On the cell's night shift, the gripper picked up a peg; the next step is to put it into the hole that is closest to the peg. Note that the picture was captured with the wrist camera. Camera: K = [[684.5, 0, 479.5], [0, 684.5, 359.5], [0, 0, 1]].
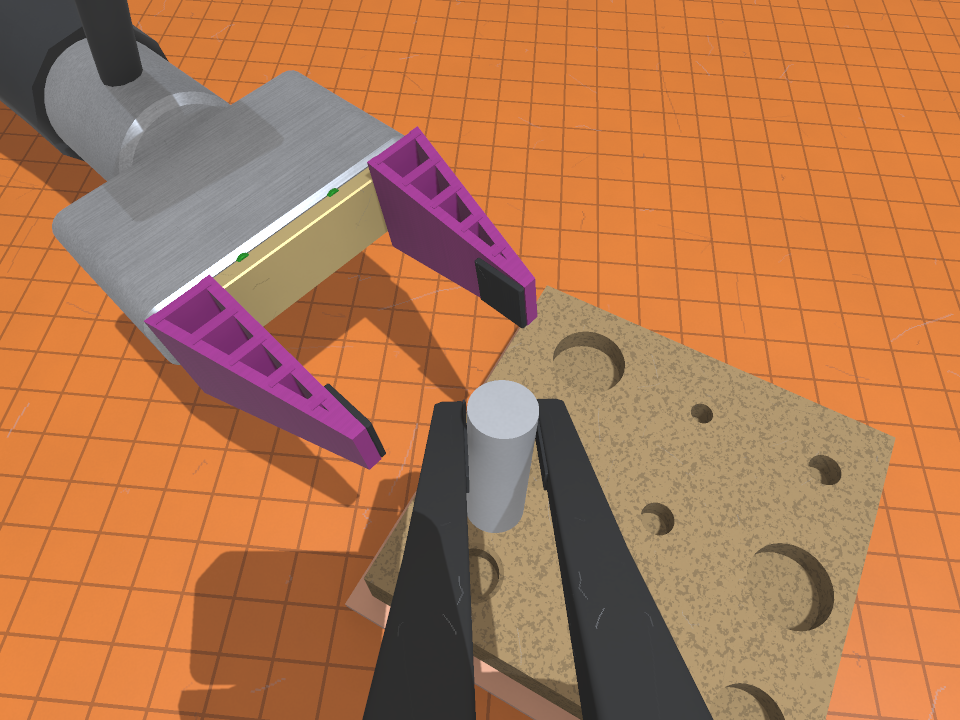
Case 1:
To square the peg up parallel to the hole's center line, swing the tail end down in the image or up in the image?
Down
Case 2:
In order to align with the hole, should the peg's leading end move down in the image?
Yes
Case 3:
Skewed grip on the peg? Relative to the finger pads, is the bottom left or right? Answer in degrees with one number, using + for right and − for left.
-0.7
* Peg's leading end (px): (494, 505)
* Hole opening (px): (474, 572)
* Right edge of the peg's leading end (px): (523, 506)
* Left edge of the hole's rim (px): (449, 572)
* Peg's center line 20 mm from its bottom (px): (498, 465)
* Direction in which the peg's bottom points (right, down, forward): [-0.03, 0.64, 0.77]
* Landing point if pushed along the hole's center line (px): (488, 561)
